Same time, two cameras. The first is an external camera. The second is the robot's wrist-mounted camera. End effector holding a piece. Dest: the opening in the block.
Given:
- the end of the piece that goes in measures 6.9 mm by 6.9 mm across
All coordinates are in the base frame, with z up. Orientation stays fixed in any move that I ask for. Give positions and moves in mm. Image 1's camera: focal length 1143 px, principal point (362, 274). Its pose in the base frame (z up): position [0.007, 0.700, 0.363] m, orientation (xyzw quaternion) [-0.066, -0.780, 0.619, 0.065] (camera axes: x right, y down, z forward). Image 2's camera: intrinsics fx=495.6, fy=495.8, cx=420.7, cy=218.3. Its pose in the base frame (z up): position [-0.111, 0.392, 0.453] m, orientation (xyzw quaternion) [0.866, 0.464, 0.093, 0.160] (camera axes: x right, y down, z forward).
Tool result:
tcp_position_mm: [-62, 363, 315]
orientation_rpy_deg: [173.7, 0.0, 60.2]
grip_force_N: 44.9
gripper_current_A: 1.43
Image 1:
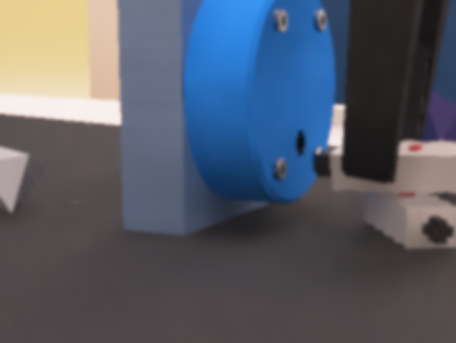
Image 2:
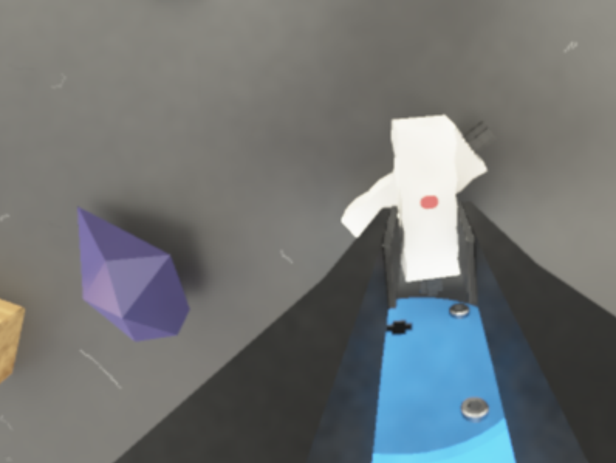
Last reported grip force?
44.9 N
